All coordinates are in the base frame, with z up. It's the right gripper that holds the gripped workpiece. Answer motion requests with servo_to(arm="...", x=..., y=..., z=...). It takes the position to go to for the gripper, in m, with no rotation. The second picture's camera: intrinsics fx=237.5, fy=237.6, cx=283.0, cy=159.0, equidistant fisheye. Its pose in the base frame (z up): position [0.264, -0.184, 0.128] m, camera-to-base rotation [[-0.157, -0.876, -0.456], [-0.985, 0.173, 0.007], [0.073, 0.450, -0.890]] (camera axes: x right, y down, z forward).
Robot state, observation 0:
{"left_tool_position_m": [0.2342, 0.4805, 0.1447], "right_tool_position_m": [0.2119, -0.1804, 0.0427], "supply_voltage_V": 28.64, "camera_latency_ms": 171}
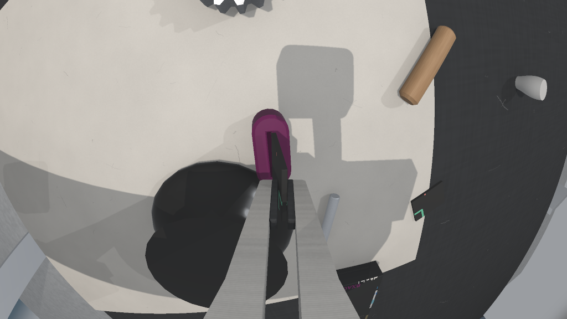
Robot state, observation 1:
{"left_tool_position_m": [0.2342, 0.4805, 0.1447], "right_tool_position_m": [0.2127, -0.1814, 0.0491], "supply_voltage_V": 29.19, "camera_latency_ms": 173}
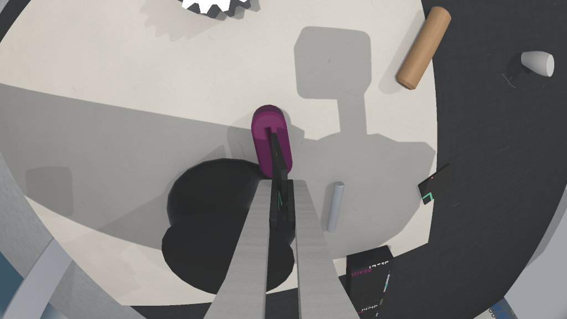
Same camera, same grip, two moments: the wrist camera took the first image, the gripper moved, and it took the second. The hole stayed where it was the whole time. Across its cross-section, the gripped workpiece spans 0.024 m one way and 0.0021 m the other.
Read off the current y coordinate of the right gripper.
-0.1814 m
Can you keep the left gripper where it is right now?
servo_to(arm="left", x=0.2342, y=0.4805, z=0.1447)
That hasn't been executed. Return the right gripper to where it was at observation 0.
servo_to(arm="right", x=0.2119, y=-0.1804, z=0.0427)
